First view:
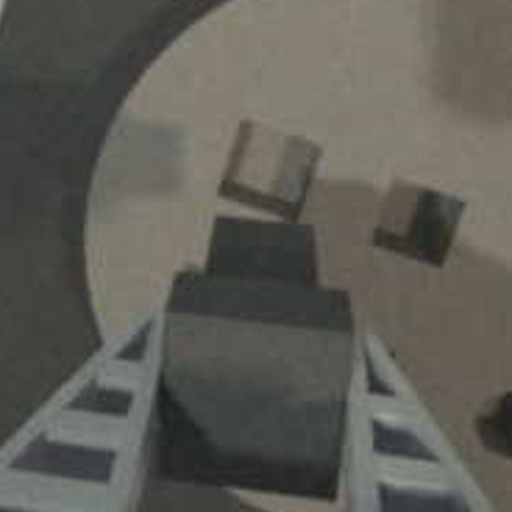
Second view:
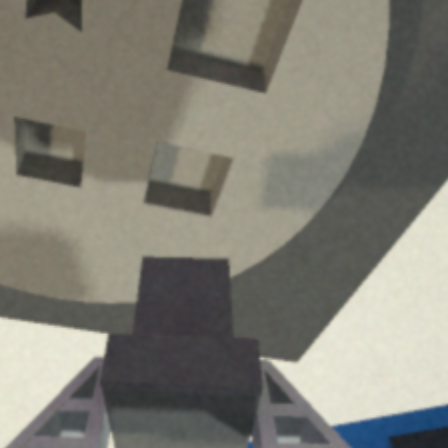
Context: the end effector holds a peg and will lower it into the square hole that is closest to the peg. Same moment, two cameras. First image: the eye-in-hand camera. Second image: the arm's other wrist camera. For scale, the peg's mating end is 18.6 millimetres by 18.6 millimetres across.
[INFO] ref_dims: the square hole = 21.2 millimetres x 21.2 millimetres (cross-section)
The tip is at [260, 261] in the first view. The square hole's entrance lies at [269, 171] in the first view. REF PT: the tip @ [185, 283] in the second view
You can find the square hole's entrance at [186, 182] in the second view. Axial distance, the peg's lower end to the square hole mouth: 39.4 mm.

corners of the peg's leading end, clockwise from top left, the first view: [221, 217], [307, 227], [299, 305], [215, 295]
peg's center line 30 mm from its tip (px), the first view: [253, 384]
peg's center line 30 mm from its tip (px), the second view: [181, 401]
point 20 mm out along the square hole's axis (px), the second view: [185, 229]
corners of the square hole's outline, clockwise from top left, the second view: [157, 142], [233, 159], [211, 216], [143, 203]
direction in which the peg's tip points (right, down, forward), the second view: [0.05, -0.72, 0.69]
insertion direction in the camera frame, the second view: [0.03, -0.75, 0.66]
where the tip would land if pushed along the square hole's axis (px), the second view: [186, 179]
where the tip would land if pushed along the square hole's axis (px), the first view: [268, 175]
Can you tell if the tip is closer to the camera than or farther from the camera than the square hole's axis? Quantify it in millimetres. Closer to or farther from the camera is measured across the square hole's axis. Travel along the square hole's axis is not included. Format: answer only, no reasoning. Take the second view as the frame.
closer, 1.0 mm
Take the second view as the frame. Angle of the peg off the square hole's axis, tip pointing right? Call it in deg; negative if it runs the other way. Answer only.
1
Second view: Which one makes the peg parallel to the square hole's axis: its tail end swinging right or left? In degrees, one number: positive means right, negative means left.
1
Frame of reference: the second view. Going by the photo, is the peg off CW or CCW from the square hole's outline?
It's off 13° CCW.
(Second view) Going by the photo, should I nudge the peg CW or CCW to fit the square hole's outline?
Nudge it 13° CW.
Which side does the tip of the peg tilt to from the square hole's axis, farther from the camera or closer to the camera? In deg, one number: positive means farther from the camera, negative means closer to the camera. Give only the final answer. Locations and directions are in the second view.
2
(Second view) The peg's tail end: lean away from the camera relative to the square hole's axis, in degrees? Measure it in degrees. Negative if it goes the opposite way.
-2
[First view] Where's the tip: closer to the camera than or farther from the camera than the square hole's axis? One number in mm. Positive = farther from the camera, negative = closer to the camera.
1.0
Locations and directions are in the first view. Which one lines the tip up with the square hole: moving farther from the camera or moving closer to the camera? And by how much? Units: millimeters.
closer, 1.0 mm
